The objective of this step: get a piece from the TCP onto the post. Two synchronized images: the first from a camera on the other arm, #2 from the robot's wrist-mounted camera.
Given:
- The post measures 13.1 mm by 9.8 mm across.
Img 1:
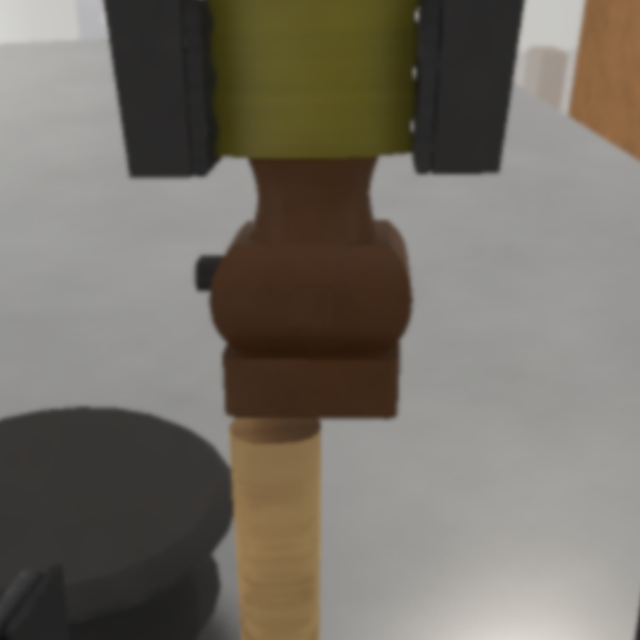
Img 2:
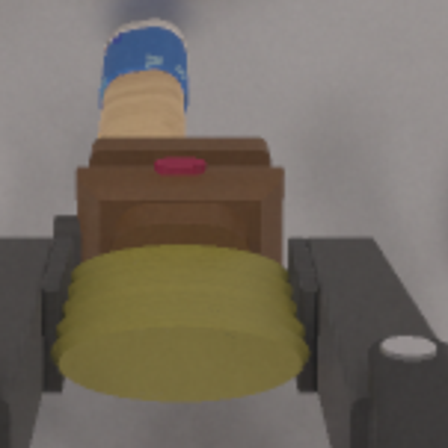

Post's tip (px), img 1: (275, 426)
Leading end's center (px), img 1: (314, 391)
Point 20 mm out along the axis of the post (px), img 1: (271, 290)
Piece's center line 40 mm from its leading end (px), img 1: (313, 71)
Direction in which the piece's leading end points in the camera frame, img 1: [0.03, 0.86, 0.50]
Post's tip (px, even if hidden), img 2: (138, 198)
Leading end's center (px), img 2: (180, 208)
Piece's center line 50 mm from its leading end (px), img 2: (180, 339)
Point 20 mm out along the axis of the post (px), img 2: (136, 255)
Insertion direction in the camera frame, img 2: [-0.01, -0.37, 0.93]
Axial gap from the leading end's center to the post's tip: 5 mm
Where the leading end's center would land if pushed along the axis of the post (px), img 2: (179, 194)
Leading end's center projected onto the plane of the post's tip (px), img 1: (314, 424)

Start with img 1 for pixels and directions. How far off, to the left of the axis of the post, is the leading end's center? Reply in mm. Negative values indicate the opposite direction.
-6

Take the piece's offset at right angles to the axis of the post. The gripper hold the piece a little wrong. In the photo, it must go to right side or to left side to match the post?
Left side

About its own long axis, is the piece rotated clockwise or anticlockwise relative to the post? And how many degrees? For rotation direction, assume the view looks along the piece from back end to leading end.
Clockwise, 9 degrees

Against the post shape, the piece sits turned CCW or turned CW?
CW

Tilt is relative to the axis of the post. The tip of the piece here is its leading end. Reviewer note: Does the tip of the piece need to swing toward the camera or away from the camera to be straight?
The tip needs to swing 6° away from the camera.

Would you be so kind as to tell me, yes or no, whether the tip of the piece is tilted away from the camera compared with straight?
No

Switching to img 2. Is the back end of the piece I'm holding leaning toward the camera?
Yes.

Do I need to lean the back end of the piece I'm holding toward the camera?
No.
